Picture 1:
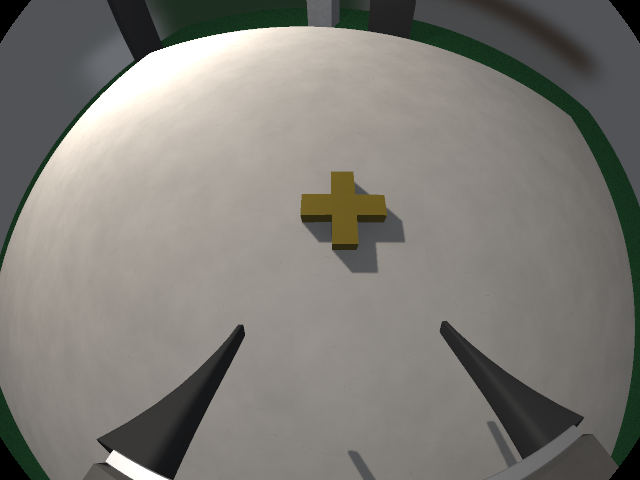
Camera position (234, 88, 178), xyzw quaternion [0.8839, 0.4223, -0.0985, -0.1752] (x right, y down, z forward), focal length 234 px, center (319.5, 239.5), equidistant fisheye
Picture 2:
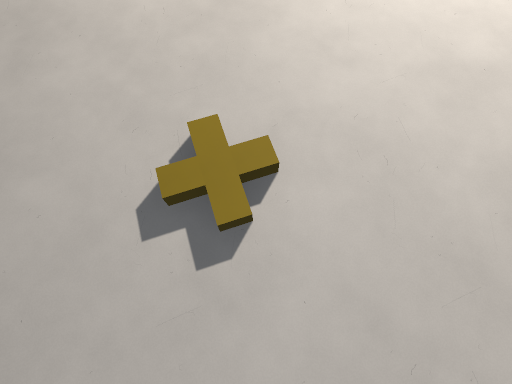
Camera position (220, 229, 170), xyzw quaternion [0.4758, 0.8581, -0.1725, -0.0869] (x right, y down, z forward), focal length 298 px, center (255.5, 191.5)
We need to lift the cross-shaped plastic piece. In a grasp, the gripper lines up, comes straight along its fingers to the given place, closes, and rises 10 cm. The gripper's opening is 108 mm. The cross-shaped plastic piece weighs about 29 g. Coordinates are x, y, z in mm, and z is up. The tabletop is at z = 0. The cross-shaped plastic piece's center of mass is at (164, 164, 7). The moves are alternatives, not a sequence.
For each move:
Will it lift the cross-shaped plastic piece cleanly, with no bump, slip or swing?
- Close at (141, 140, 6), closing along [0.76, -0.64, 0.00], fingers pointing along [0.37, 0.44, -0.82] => Yes
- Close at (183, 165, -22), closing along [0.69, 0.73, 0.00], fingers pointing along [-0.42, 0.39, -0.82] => No
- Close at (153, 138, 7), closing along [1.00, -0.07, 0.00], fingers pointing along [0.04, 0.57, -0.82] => No
